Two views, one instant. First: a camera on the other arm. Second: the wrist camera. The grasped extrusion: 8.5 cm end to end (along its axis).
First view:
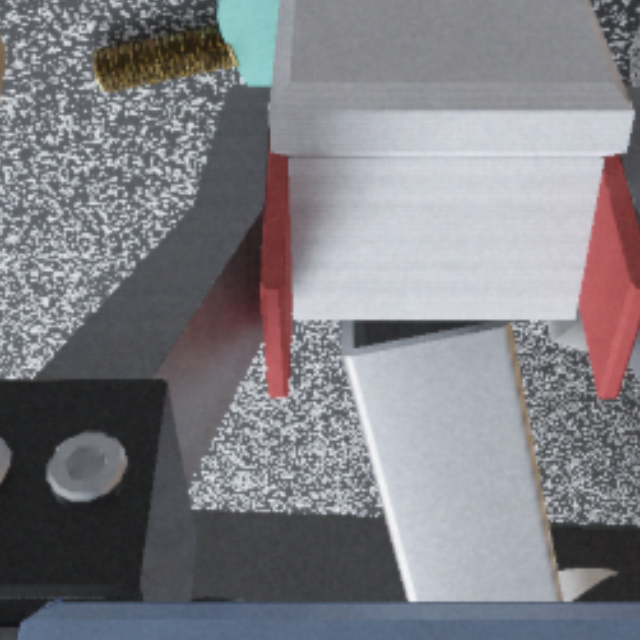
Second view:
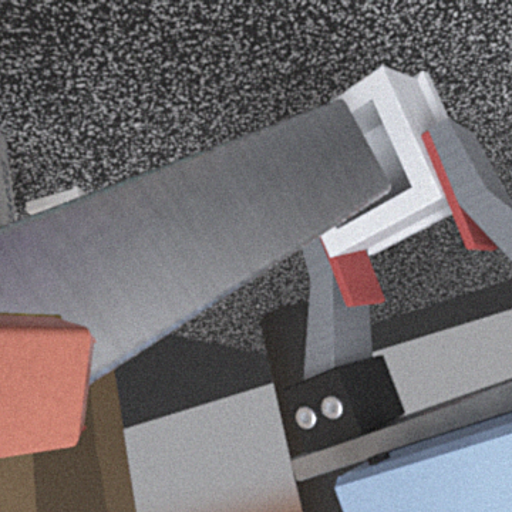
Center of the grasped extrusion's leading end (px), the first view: [419, 297]
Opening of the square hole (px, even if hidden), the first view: [424, 234]
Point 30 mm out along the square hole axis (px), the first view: [413, 409]
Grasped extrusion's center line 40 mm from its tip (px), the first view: [475, 543]
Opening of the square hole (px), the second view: [353, 166]
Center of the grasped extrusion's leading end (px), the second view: [333, 166]
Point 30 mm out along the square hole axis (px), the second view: [279, 164]
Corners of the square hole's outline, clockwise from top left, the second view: [299, 147], [372, 98], [412, 187], [336, 229]
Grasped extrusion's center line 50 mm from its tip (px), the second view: [151, 259]
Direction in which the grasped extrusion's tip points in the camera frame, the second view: [0.51, -0.48, 0.72]
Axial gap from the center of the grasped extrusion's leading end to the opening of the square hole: 10 mm
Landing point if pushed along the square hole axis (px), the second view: [354, 166]
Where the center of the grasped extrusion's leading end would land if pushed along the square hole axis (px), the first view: [423, 234]
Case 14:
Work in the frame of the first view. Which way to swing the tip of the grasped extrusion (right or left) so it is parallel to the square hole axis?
Right
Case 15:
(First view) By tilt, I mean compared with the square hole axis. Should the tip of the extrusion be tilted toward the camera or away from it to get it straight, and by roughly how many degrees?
Toward the camera, 10°
